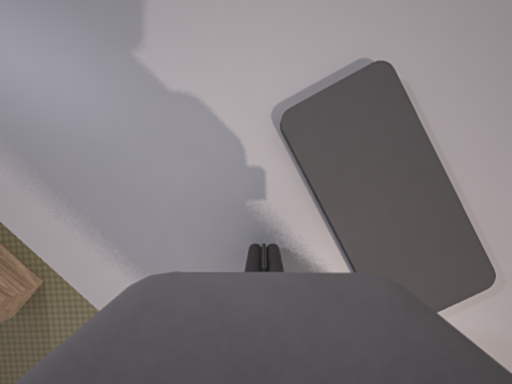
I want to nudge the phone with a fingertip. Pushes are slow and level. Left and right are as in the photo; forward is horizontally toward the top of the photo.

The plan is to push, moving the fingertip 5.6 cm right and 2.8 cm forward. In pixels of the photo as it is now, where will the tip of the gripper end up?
[360, 212]

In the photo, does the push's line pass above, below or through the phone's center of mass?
Through it

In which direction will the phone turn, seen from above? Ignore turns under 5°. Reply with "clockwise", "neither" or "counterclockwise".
neither

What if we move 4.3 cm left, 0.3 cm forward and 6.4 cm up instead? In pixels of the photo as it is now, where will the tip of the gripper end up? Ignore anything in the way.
[123, 324]
